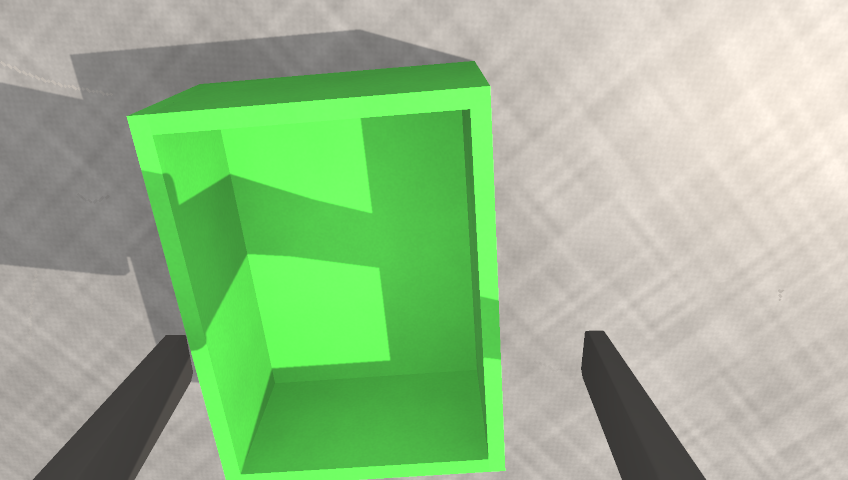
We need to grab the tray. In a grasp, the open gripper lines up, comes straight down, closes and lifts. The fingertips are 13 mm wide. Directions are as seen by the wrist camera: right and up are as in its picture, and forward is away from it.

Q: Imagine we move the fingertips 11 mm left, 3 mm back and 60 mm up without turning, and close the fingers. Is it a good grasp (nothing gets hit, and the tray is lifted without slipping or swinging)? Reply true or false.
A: true

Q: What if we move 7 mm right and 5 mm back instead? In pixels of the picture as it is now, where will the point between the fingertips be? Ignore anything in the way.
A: (416, 356)

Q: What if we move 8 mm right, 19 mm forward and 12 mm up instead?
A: (422, 291)

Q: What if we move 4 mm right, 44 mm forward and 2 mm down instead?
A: (408, 330)
